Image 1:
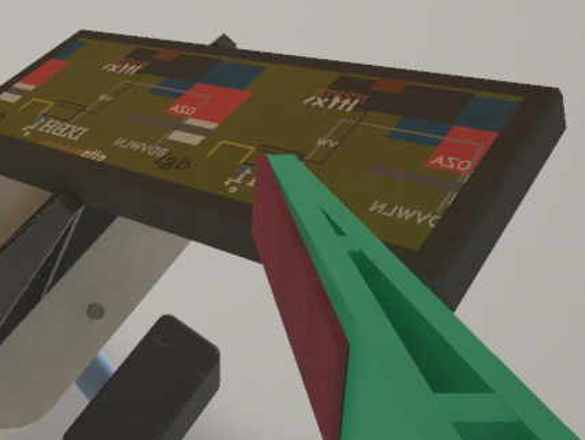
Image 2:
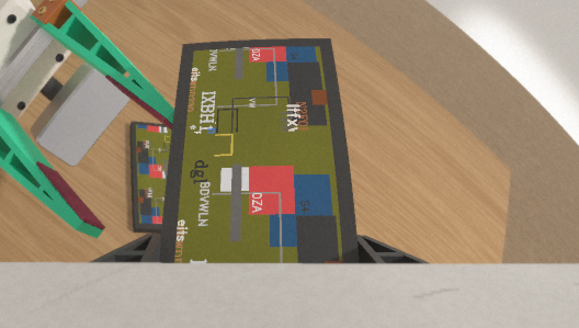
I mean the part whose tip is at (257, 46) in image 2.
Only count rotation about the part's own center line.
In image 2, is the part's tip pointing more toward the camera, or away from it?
away
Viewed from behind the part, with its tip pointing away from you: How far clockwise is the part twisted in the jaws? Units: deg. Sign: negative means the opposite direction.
-7
